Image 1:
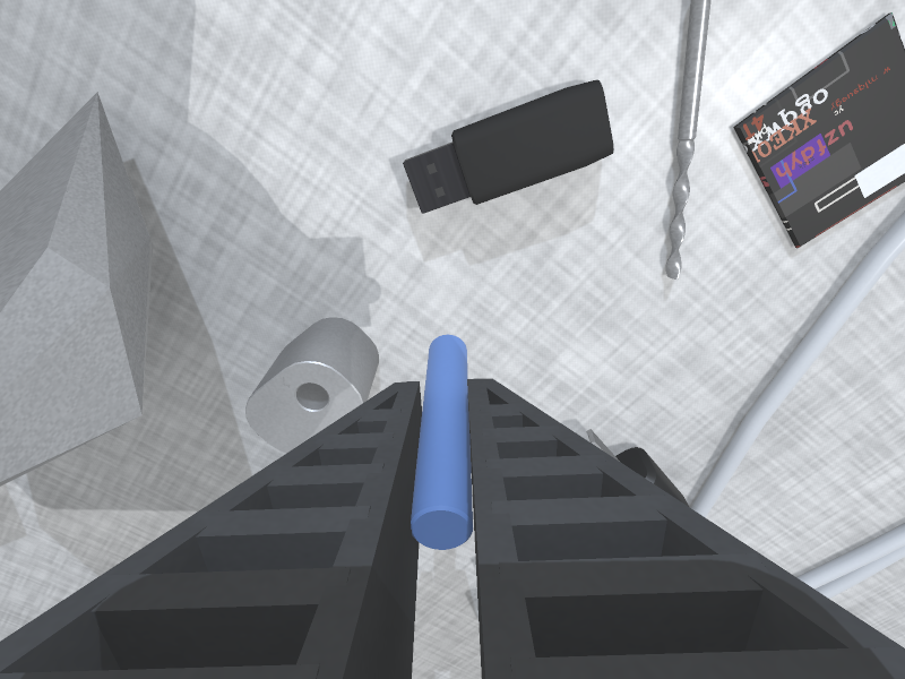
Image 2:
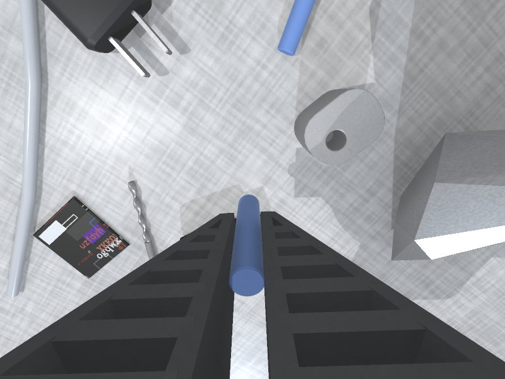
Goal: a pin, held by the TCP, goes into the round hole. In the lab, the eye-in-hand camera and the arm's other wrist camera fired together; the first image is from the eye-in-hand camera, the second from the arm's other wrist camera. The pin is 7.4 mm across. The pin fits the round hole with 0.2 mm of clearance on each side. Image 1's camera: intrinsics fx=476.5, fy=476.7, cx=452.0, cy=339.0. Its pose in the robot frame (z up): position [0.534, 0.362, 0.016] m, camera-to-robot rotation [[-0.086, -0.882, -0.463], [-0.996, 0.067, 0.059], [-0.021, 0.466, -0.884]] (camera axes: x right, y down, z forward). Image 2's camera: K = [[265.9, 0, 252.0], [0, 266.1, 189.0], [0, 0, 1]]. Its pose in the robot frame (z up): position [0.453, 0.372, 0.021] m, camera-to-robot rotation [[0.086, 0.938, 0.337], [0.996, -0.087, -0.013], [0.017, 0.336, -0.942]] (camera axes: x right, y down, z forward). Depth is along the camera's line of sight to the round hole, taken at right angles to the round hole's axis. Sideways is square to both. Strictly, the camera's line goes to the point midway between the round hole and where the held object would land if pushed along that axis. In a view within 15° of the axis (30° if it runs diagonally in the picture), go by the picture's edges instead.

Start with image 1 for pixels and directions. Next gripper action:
Move the pin 24.6 mm left and 29.9 mm to the far side. Then guide it straight in.
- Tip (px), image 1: (447, 350)
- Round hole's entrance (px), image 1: (312, 397)
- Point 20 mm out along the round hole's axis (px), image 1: (284, 454)
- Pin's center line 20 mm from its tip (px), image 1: (445, 413)
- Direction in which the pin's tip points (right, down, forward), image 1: [0.01, -0.48, 0.88]
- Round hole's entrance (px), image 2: (336, 140)
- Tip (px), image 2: (248, 204)
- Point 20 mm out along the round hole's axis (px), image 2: (357, 151)
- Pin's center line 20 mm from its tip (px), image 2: (248, 230)
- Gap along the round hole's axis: 12.5 mm
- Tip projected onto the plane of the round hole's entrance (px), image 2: (248, 191)
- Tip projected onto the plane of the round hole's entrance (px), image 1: (449, 322)
